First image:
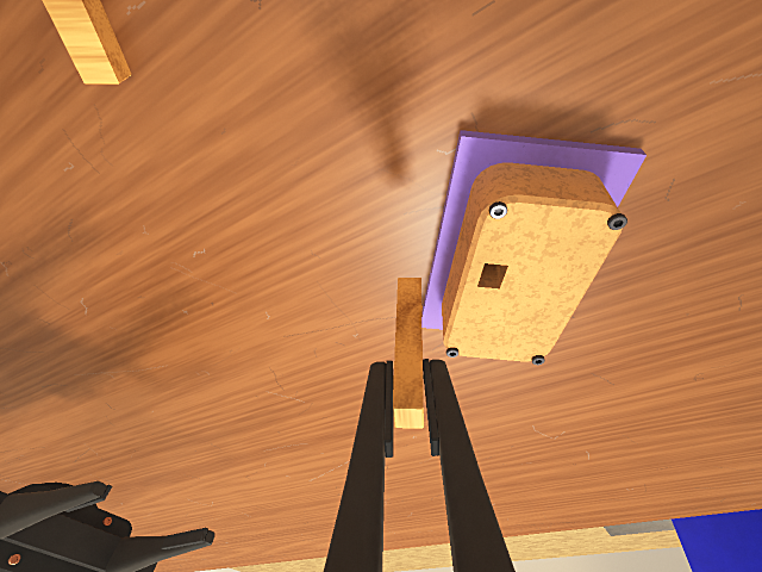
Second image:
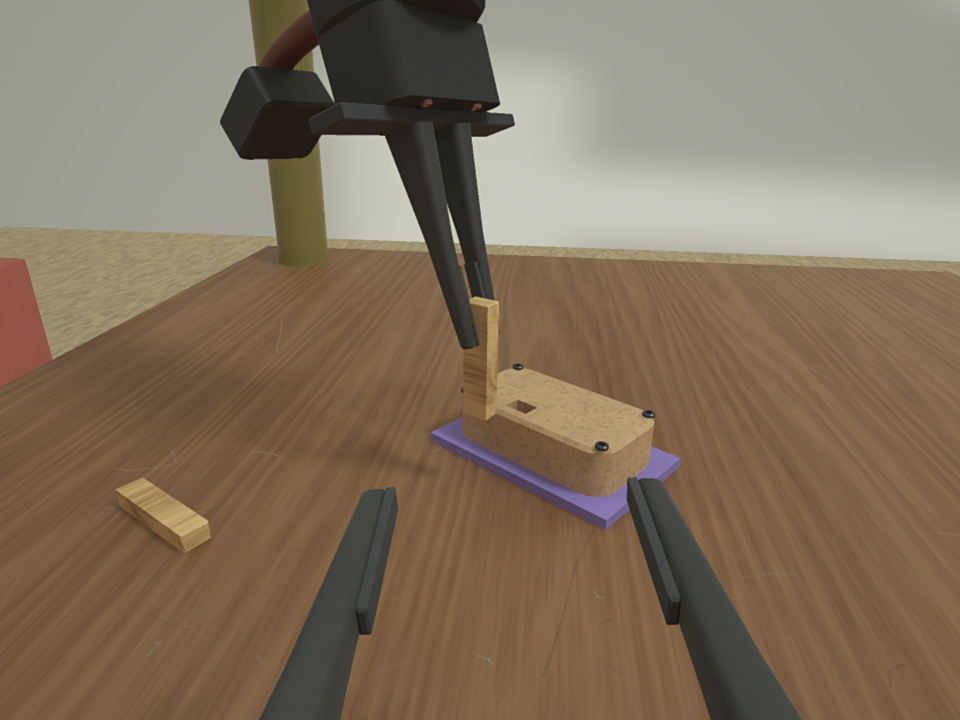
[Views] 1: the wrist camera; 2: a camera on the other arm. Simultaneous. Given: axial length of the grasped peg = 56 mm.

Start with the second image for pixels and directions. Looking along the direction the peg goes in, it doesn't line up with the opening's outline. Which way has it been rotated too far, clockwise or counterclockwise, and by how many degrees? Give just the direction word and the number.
counterclockwise 9
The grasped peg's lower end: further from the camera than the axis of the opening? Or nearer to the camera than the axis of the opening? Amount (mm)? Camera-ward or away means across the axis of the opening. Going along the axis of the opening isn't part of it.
27.3 mm nearer
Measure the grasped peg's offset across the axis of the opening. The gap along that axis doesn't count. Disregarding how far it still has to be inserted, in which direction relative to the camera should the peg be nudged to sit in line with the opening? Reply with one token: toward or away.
away
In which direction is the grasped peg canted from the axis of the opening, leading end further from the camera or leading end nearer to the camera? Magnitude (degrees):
0°
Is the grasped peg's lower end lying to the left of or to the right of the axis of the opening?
left
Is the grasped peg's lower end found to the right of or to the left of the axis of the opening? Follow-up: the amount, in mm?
20.4 mm left
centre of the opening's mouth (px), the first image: (492, 276)
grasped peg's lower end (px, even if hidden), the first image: (410, 288)
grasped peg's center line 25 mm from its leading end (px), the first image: (409, 338)
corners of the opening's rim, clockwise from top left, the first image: (484, 263), (508, 265), (499, 288), (477, 286)
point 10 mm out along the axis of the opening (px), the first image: (495, 293)
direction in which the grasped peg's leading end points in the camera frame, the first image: [0.05, -0.69, 0.72]
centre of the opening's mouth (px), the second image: (521, 406)
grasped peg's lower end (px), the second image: (479, 413)
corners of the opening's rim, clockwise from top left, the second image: (505, 405), (517, 399), (537, 407), (525, 413)
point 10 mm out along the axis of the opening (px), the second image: (522, 389)
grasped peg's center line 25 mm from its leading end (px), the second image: (480, 365)
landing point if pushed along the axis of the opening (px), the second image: (479, 431)
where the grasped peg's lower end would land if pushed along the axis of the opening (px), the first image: (410, 272)
